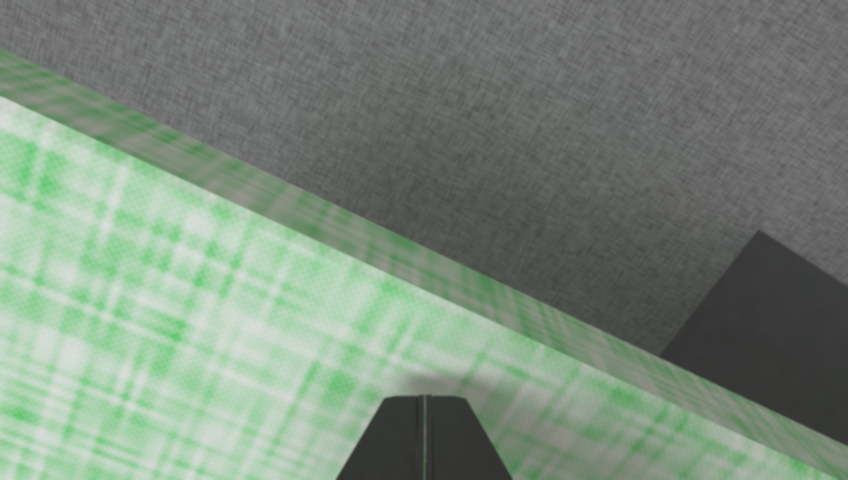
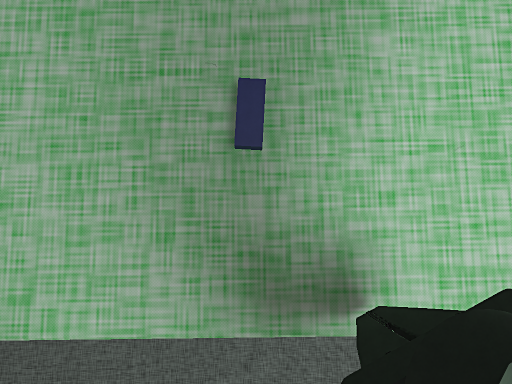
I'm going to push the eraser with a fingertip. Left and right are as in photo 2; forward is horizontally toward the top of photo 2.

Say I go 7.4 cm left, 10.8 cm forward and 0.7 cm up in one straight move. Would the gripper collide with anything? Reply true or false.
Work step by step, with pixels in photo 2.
Path of the gripper's tip: (368, 314) to (258, 154)
Height above the table: 1.3 cm to 2.0 cm
Nothing is in the way.
Answer: false
